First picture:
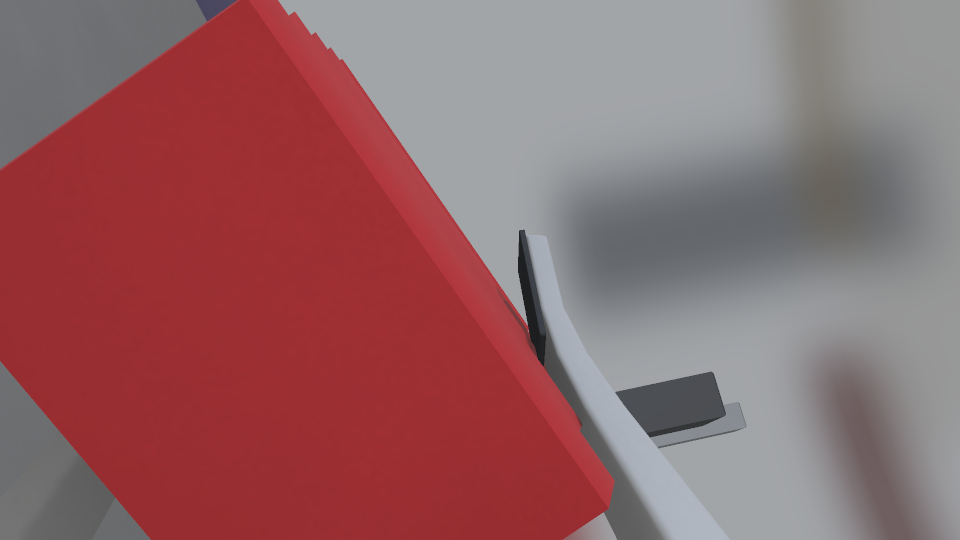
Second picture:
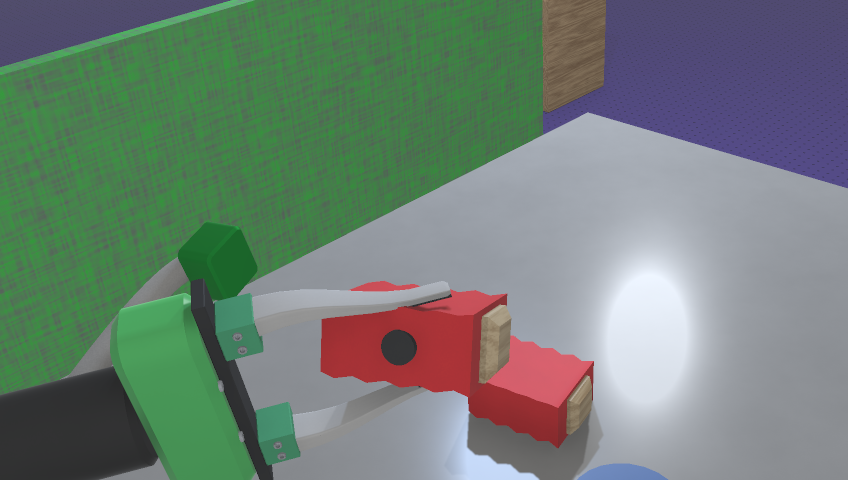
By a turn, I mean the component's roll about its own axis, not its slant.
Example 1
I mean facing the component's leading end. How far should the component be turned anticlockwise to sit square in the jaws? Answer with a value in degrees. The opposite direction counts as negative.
32

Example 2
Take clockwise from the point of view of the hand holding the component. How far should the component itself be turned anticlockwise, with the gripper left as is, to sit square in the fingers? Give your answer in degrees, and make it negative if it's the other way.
-32

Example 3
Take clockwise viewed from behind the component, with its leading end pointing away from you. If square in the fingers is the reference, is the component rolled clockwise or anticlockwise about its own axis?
Anticlockwise
